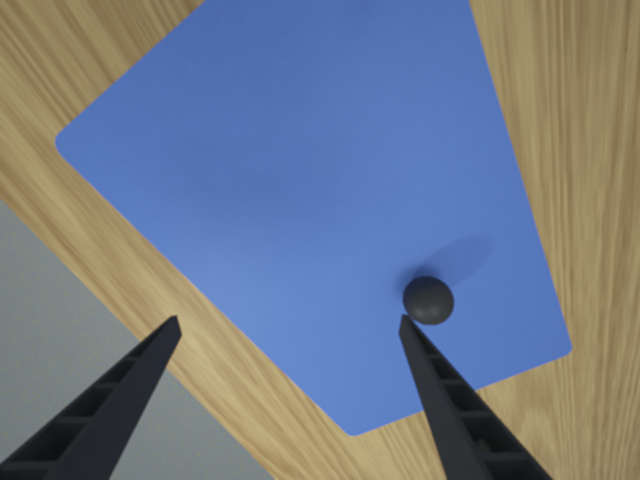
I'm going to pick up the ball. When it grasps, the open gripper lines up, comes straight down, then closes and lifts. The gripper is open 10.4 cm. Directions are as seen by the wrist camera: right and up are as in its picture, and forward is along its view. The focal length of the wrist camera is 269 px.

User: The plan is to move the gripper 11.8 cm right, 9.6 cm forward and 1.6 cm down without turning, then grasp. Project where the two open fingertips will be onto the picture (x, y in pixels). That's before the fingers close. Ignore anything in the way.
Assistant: (382, 308) and (506, 307)

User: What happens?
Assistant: It's held firmly, and lifts cleanly.
